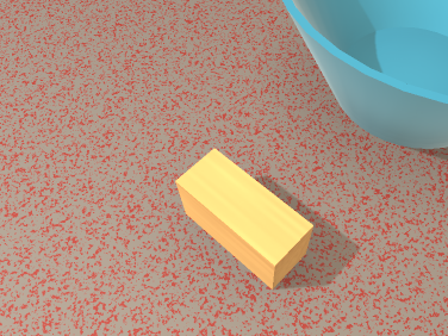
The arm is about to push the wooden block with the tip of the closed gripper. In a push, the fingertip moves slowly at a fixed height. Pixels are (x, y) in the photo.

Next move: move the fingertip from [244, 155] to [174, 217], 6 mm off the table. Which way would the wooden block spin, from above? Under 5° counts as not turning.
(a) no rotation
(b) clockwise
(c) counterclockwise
c
